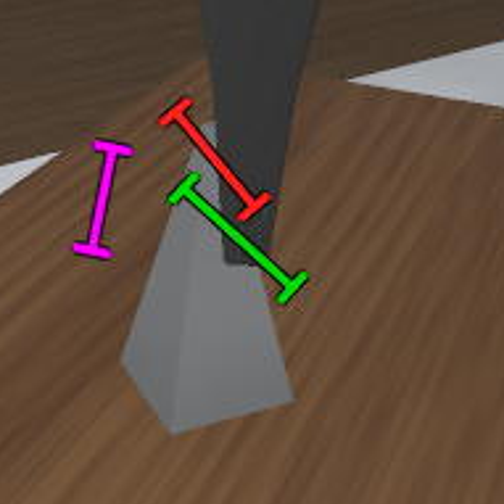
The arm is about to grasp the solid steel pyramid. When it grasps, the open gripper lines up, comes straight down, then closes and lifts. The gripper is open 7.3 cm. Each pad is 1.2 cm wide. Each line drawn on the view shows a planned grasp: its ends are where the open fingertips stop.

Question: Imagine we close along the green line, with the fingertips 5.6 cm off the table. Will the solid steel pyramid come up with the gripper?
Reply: Yes
